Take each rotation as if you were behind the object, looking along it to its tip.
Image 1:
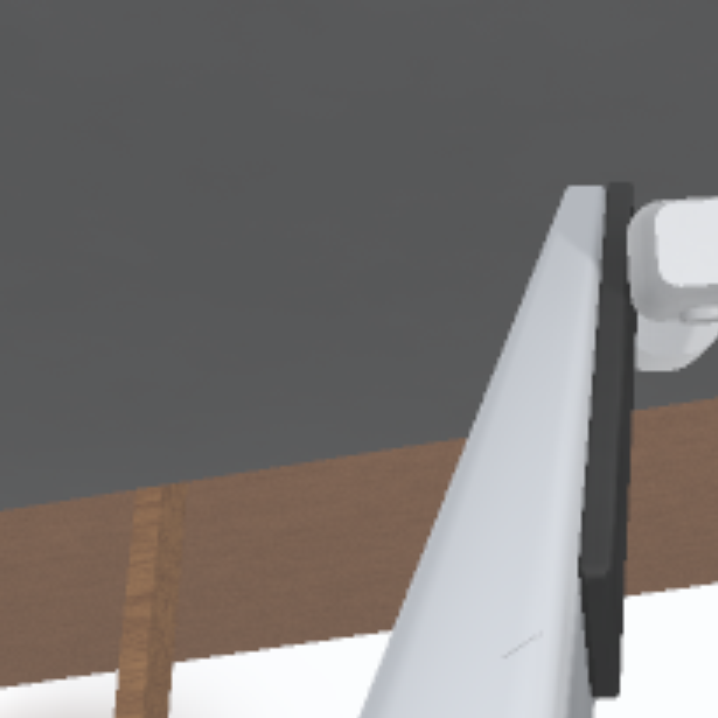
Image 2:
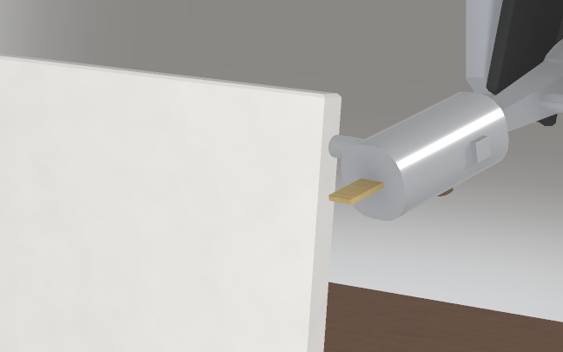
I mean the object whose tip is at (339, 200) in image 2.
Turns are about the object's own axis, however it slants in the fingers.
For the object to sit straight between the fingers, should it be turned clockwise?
yes

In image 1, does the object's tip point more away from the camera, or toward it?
away
